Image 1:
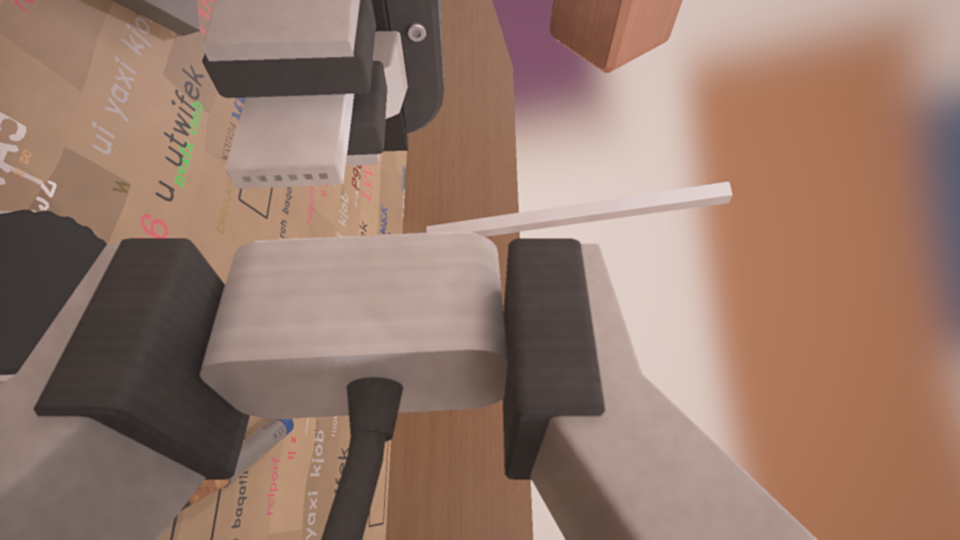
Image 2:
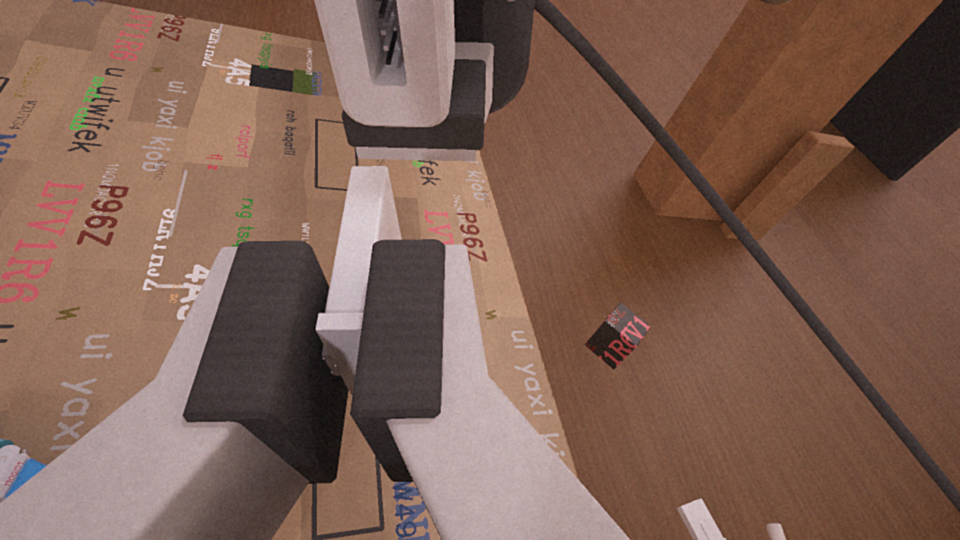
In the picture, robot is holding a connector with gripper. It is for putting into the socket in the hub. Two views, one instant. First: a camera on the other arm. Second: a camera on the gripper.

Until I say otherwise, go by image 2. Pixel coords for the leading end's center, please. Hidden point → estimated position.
(379, 208)
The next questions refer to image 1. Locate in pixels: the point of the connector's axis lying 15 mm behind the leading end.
(297, 115)
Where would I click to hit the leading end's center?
(285, 177)
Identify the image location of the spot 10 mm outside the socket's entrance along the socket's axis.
(386, 217)
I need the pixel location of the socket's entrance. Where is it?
(383, 270)
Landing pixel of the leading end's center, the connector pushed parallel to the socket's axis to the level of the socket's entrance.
(262, 275)
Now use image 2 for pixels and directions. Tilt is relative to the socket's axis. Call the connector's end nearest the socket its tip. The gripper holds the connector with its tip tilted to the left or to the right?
The tip is tilted to the left.
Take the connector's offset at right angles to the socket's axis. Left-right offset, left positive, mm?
-5.5 mm
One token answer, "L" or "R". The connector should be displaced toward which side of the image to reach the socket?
L
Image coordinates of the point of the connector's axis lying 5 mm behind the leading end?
(376, 234)
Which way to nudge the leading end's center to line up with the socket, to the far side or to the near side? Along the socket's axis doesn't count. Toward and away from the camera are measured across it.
Near side
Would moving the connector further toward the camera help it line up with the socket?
Yes
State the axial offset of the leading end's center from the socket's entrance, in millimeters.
19.6 mm
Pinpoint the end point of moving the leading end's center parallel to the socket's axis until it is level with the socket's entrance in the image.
(395, 125)
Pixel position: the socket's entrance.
(380, 29)
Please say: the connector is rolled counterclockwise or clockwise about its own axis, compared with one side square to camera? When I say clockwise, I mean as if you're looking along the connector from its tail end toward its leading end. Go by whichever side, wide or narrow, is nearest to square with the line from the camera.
Counterclockwise
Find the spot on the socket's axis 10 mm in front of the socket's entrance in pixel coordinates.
(370, 69)
